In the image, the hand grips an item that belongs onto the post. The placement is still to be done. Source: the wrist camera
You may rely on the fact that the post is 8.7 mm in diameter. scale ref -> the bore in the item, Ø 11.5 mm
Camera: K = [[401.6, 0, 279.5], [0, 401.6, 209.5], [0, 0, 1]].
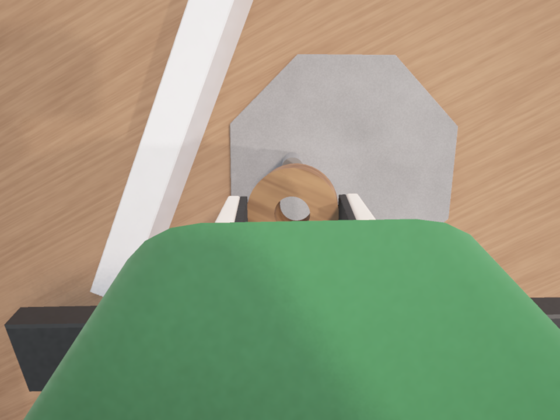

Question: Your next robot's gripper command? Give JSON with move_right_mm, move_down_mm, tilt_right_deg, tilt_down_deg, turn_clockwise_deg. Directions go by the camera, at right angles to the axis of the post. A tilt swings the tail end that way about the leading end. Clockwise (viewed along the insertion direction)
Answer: {"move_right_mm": -1.2, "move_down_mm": -10.8, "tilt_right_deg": 6, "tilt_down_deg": 0, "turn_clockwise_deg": 0}
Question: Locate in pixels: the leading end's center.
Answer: (296, 204)
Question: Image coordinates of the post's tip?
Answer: (292, 168)
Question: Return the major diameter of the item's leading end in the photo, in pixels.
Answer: 83
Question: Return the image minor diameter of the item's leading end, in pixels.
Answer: 80
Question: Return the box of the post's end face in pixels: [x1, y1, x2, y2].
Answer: [281, 157, 303, 179]
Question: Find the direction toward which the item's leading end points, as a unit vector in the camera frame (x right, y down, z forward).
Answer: [0.12, -0.21, 0.97]
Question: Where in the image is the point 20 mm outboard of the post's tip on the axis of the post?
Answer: (293, 174)
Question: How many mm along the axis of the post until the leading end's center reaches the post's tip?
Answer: Hard to tell when looking along the axis: roughly 13 to 30 mm. A look from the side would settle it.
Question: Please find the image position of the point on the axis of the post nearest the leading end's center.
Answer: (293, 174)
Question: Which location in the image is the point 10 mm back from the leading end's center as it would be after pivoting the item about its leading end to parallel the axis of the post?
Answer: (296, 210)
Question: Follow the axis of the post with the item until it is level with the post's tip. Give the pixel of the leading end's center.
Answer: (295, 194)
